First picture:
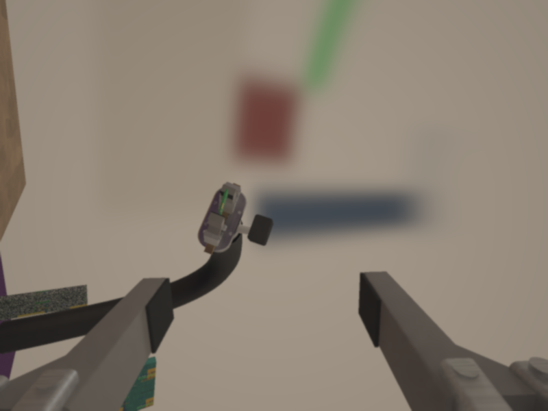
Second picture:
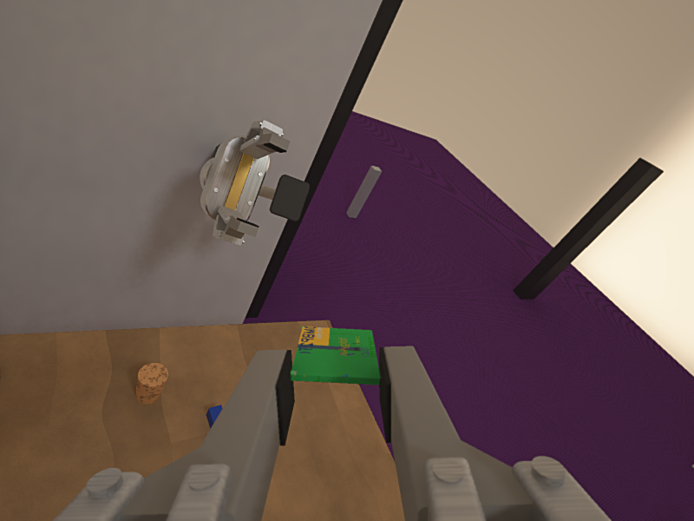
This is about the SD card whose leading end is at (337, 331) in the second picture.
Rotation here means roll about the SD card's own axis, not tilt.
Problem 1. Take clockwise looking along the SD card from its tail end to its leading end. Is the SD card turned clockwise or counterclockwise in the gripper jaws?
clockwise
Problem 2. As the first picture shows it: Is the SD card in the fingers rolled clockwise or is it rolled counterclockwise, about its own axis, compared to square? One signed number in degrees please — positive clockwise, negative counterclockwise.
-5
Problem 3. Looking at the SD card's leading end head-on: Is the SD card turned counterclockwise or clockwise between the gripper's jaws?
counterclockwise
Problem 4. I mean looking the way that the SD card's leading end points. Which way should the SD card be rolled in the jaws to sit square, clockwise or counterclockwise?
counterclockwise
